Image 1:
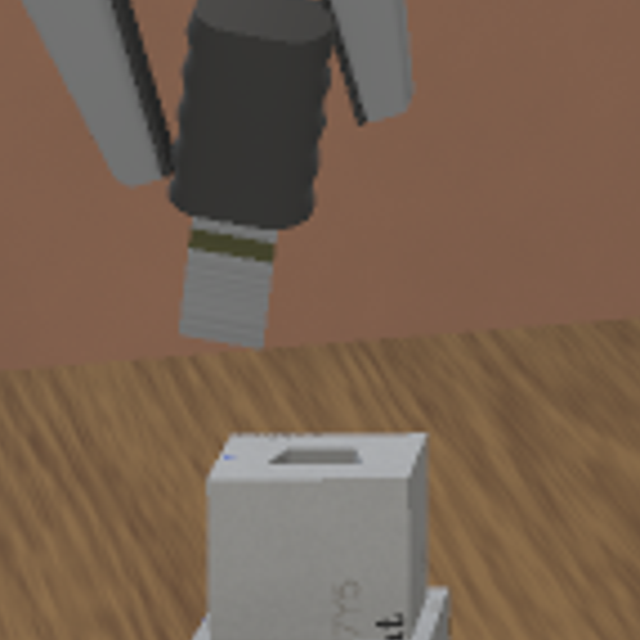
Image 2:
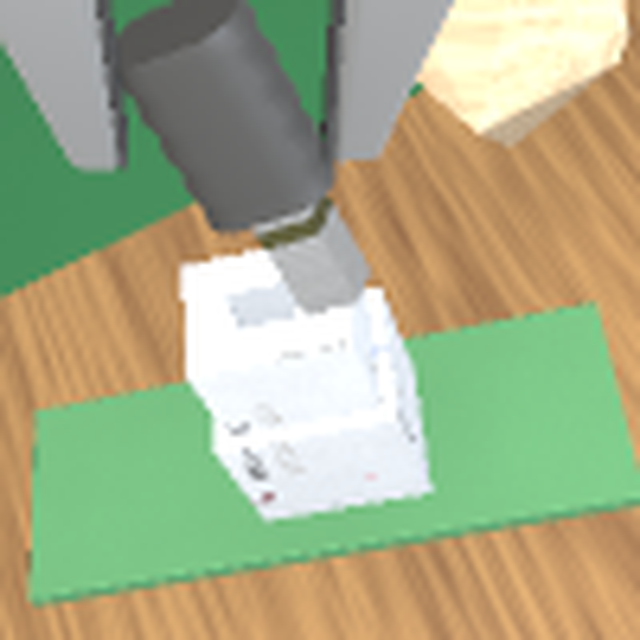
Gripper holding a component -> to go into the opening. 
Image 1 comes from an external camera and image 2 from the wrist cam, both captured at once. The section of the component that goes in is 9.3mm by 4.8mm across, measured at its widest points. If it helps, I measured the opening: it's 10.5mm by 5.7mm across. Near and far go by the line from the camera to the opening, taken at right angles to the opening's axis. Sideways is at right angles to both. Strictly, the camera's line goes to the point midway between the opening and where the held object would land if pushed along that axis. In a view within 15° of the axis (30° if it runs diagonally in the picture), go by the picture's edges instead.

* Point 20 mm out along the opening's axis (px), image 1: (316, 275)
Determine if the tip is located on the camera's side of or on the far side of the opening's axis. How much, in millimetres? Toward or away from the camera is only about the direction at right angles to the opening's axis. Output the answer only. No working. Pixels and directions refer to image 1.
Far side, 9.5 mm
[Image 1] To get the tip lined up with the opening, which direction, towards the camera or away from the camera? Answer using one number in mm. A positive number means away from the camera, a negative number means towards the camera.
-9.5
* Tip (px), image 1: (225, 330)
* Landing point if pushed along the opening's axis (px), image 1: (226, 435)
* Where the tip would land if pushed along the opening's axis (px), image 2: (355, 342)
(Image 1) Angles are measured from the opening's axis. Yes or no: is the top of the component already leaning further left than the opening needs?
no
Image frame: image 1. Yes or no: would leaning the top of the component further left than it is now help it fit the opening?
yes
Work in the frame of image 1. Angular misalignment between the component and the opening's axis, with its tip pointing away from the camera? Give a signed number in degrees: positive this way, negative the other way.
18
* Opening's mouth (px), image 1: (318, 456)
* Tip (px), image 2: (333, 295)
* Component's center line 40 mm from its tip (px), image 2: (173, 27)
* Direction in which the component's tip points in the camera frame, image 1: [-0.19, 0.90, 0.40]
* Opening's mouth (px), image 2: (264, 305)
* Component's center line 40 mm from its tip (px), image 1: (264, 14)
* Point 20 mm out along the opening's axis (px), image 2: (218, 222)
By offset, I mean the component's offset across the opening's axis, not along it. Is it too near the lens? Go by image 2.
Yes
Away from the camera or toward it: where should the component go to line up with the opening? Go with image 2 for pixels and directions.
Away from it
